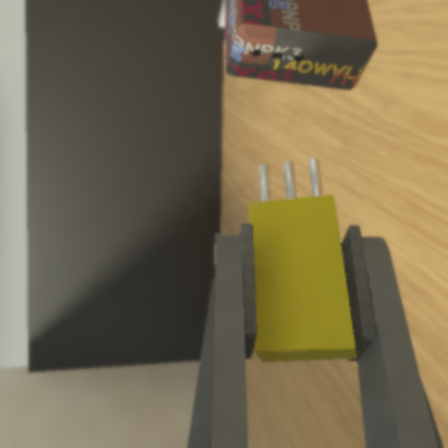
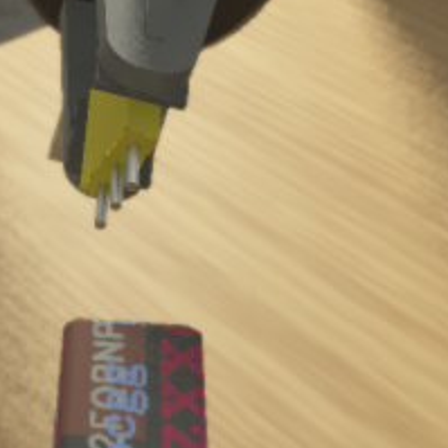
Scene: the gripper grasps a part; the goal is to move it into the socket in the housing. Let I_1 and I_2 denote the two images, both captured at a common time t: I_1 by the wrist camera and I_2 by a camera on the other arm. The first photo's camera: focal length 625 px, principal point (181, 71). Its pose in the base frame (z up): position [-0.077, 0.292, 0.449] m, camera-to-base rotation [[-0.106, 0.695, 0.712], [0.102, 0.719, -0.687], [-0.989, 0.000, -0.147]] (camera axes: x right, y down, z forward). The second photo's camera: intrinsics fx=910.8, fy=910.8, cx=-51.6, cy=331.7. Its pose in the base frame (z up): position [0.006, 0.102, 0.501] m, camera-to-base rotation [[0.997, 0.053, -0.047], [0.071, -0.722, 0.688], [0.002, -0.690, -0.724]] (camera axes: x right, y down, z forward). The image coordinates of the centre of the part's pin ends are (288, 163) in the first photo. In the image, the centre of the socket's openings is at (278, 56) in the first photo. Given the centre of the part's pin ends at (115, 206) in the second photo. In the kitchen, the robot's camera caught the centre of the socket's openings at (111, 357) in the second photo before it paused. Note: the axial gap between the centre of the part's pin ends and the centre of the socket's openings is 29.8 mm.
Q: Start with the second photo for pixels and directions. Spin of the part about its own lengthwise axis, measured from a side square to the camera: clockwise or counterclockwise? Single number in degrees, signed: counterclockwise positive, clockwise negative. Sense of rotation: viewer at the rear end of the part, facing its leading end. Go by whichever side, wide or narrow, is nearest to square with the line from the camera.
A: 26

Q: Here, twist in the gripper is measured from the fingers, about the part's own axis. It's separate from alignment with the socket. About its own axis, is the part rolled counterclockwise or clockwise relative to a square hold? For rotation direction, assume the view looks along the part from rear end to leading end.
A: counterclockwise

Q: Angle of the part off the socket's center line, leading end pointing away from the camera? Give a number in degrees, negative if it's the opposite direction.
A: -1

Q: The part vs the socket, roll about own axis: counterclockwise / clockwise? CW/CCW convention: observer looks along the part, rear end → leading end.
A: counterclockwise

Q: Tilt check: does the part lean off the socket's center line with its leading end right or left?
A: left

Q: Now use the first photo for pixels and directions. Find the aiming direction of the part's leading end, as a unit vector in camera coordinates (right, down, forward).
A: [0.03, -0.77, 0.63]

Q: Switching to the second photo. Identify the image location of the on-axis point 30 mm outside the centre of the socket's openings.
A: (114, 205)

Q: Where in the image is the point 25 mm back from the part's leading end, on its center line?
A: (122, 106)

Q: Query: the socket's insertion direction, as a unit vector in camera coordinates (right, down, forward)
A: [-0.12, 0.80, -0.58]

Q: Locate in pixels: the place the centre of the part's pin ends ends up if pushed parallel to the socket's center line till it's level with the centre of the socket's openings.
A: (112, 358)

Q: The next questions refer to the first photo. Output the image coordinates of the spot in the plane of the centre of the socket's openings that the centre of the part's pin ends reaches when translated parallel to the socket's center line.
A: (279, 57)

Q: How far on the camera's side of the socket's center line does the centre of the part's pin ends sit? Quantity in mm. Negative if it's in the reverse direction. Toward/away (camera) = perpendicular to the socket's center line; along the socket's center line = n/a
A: 0
